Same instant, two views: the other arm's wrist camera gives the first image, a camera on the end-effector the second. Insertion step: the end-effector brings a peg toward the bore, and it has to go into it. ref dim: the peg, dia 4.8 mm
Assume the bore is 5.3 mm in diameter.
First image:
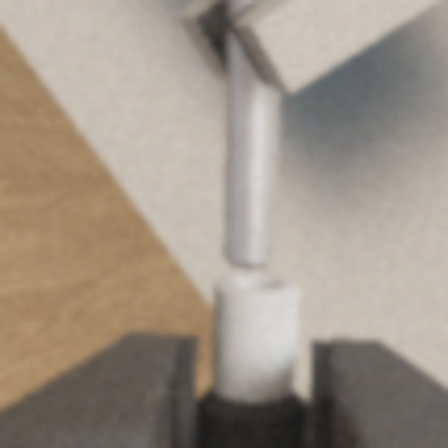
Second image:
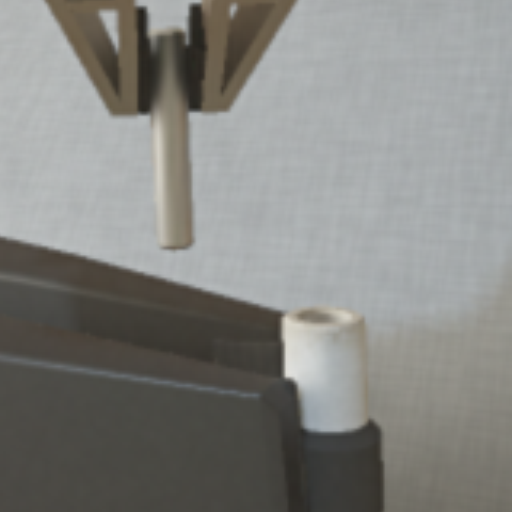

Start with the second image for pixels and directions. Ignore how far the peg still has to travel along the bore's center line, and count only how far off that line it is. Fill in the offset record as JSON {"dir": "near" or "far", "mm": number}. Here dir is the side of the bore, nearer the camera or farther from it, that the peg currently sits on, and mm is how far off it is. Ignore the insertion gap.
{"dir": "far", "mm": 8}

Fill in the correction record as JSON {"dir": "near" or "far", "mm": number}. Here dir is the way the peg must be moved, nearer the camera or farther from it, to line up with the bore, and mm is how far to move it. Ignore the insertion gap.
{"dir": "near", "mm": 8}
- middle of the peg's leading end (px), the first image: (248, 264)
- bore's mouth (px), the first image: (256, 282)
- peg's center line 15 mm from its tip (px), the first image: (252, 104)
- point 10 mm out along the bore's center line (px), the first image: (259, 191)
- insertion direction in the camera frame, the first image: [-0.03, 0.98, 0.20]
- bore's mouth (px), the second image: (323, 315)
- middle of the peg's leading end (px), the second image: (175, 247)
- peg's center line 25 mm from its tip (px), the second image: (167, 49)
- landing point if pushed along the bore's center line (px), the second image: (177, 298)
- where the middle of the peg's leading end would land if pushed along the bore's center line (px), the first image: (246, 332)
